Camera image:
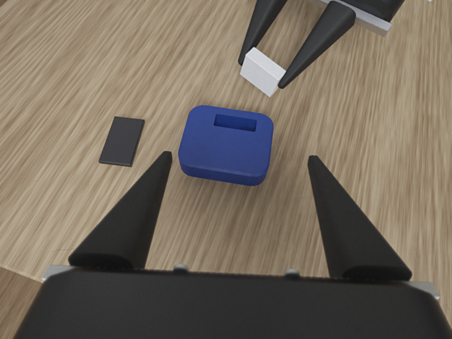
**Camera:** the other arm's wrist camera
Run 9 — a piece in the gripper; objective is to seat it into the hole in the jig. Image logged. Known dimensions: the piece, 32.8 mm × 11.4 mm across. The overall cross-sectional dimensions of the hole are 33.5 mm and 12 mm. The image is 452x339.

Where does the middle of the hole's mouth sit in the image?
(235, 122)

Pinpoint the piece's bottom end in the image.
(258, 81)

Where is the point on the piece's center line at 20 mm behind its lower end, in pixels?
(264, 66)

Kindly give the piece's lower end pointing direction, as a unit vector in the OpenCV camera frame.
[-0.16, 0.34, 0.93]

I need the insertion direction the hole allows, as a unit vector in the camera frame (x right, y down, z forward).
[-0.03, 0.47, 0.88]

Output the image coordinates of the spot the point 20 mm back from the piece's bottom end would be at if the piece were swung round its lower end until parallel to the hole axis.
(261, 63)

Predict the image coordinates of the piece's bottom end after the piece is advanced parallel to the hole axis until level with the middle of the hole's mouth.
(257, 85)

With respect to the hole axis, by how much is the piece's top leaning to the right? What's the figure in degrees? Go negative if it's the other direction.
8

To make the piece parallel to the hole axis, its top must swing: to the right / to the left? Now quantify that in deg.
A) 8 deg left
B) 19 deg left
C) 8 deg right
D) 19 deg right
A

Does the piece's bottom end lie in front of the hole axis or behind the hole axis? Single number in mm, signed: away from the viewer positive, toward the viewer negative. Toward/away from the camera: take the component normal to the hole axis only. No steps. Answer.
42.3

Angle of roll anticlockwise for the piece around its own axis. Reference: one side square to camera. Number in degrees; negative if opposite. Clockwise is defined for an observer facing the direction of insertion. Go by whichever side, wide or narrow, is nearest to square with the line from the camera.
-17

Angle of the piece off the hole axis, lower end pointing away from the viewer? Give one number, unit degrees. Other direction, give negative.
7

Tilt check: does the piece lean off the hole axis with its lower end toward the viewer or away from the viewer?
Away

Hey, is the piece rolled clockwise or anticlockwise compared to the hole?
Clockwise
